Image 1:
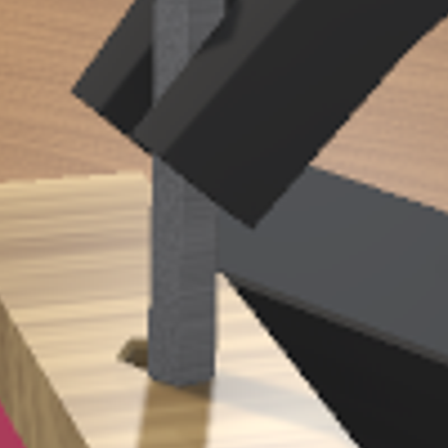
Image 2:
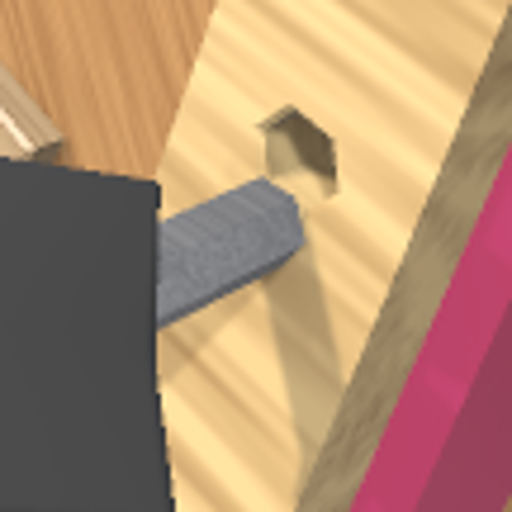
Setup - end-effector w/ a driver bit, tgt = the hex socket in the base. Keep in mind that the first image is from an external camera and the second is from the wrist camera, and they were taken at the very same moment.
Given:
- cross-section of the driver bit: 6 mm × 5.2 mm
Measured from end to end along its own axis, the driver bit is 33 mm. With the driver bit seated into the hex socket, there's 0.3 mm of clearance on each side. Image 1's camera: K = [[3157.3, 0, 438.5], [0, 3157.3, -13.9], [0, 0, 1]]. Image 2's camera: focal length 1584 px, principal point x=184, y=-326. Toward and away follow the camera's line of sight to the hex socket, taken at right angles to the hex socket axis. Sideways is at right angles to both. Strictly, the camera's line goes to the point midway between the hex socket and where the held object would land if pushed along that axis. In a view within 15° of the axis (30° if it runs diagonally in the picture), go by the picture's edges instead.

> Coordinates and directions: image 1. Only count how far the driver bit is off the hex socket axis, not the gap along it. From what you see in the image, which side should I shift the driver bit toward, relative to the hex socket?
The left
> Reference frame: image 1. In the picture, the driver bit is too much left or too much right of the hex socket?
Too much right
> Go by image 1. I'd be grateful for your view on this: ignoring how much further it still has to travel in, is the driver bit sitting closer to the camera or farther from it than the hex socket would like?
closer
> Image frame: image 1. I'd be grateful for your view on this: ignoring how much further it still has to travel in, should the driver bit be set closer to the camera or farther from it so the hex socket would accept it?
farther
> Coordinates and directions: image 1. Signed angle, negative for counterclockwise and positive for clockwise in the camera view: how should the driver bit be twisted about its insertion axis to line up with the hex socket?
10°
